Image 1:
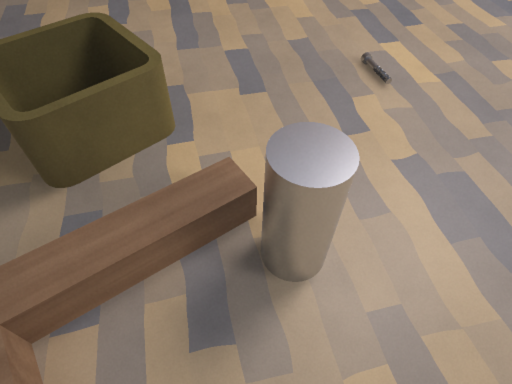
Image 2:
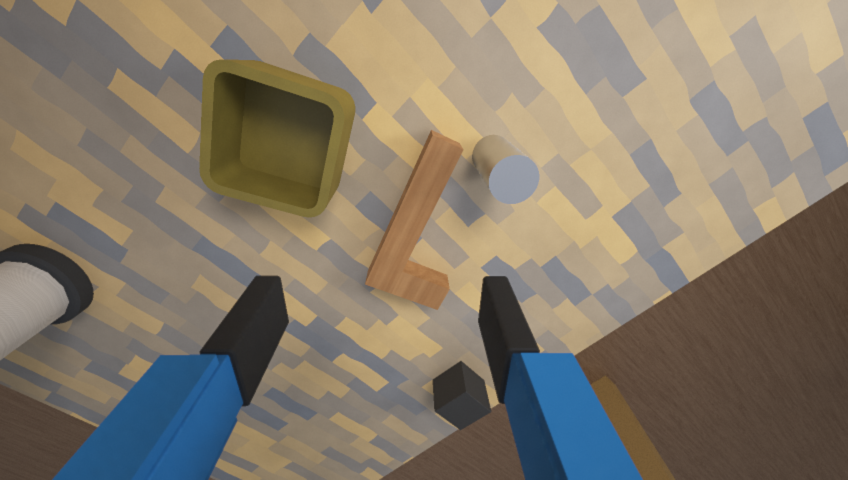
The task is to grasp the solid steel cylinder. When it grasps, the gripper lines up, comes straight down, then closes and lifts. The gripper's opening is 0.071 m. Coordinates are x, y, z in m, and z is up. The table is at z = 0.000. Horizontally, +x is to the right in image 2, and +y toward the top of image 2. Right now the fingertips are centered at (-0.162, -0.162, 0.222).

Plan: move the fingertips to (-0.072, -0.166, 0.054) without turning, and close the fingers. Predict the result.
It's held firmly, and lifts cleanly.

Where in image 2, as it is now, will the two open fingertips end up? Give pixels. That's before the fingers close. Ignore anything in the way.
(467, 177) and (554, 178)

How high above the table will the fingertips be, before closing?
0.054 m

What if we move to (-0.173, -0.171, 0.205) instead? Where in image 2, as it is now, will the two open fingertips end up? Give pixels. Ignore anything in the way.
(277, 295) and (447, 295)

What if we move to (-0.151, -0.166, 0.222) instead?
(317, 308) and (508, 308)
